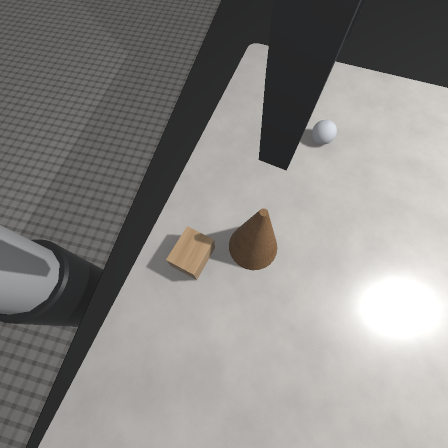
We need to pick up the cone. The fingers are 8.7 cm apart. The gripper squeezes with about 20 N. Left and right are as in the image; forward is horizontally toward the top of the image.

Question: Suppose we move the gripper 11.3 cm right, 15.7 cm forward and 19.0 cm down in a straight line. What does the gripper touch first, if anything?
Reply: Nothing
